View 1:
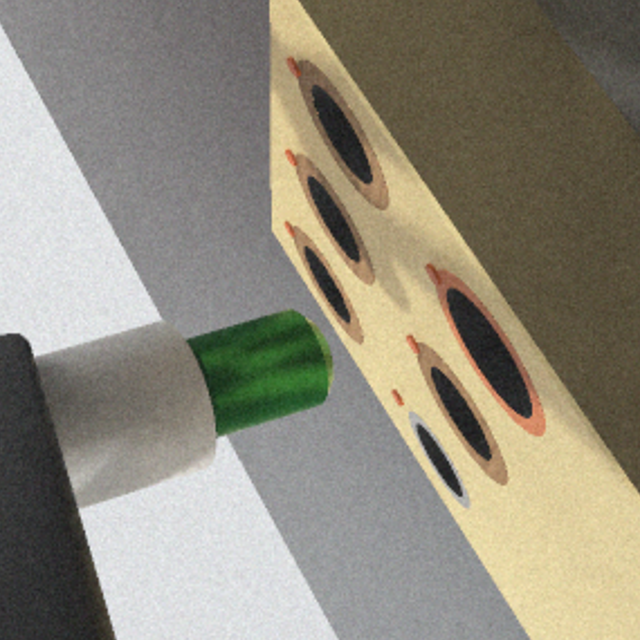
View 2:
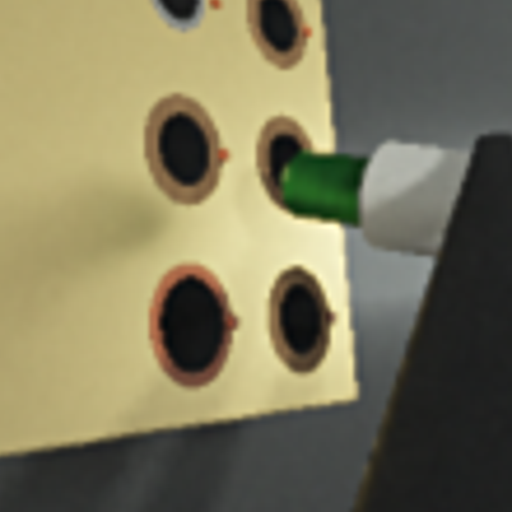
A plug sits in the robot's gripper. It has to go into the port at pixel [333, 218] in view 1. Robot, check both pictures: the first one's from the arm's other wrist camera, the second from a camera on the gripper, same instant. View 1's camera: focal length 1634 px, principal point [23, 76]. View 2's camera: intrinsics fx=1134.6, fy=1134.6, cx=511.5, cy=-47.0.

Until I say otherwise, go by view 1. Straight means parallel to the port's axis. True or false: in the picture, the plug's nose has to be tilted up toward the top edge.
True
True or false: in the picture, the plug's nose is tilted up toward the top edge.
False
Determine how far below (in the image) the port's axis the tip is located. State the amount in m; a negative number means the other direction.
0.010
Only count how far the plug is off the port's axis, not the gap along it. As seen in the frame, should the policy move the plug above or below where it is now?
Above
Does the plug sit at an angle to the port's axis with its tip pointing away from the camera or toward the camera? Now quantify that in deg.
Away, 15°
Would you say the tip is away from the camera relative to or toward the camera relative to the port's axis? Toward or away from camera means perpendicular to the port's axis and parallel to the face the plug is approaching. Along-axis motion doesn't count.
Toward
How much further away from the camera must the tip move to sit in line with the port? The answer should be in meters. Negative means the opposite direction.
0.008
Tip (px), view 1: [316, 353]
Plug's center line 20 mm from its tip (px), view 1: [121, 412]
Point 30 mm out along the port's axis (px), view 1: [72, 361]
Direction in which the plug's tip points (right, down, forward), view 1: [0.93, -0.22, 0.29]
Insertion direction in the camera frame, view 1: [0.88, -0.47, 0.08]
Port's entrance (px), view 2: [288, 164]
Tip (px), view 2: [293, 182]
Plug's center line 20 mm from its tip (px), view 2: [425, 200]
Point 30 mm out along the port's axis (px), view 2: [459, 120]
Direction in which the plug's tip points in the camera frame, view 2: [-0.93, -0.05, 0.35]
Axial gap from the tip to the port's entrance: 0.010 m
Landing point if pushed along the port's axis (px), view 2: [238, 196]
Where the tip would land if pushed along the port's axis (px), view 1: [404, 304]
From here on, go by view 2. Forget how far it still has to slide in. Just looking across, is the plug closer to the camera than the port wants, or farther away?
closer
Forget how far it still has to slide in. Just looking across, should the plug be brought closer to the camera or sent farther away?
farther away
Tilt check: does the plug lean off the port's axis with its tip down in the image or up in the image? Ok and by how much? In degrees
Up, 19°
